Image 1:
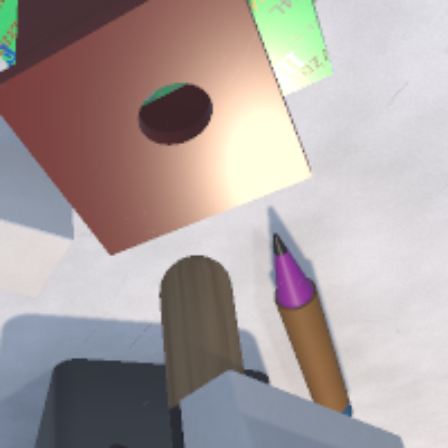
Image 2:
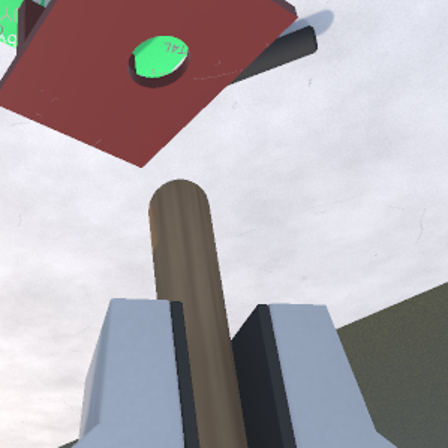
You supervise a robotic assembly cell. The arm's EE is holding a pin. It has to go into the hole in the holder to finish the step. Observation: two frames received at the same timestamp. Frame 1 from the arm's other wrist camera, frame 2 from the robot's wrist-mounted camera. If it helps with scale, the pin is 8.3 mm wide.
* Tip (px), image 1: [192, 264]
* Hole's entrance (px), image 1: [175, 115]
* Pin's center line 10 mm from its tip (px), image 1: [200, 333]
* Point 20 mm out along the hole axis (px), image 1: [187, 225]
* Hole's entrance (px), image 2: [158, 63]
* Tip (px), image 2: [175, 187]
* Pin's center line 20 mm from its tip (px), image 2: [191, 307]
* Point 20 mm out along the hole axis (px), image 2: [170, 154]
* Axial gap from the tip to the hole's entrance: 26.4 mm
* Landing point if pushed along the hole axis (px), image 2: [159, 62]
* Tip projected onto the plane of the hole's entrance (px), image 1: [175, 114]
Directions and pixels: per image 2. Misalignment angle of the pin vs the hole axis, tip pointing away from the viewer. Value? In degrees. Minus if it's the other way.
0
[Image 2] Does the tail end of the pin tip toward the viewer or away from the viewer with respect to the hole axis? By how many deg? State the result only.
0°
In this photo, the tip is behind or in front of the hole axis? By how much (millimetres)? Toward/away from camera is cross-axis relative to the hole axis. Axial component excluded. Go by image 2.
0.0 mm
